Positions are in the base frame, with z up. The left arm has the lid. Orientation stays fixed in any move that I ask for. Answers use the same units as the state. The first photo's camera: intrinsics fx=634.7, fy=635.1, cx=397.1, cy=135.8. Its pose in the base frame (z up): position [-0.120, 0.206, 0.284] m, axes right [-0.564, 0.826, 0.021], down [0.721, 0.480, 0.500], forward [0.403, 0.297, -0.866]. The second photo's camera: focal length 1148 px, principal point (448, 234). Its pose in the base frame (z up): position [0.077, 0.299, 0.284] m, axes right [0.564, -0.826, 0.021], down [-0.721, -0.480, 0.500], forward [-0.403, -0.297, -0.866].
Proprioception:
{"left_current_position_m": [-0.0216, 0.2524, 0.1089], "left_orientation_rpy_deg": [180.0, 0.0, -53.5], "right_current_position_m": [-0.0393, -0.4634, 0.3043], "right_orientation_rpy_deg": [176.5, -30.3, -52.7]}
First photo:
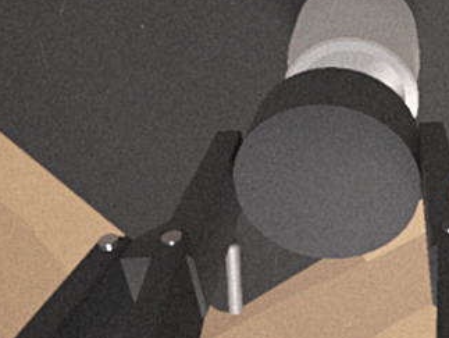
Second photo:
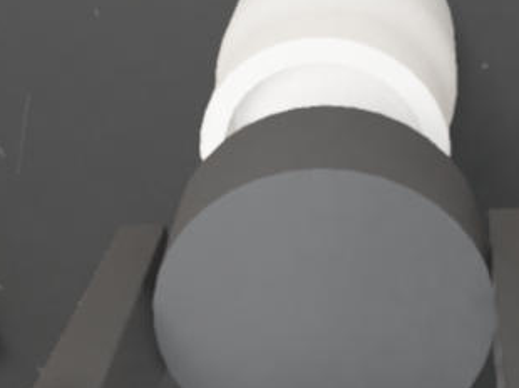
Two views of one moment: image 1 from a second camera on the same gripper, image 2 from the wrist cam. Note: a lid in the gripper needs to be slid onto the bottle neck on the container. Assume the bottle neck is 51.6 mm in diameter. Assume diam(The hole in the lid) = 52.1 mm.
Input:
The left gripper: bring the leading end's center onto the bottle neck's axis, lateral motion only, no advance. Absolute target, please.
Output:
[-0.0220, 0.2559, 0.1089]
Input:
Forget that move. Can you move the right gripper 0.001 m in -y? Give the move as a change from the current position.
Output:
[0.0000, -0.0010, 0.0000]
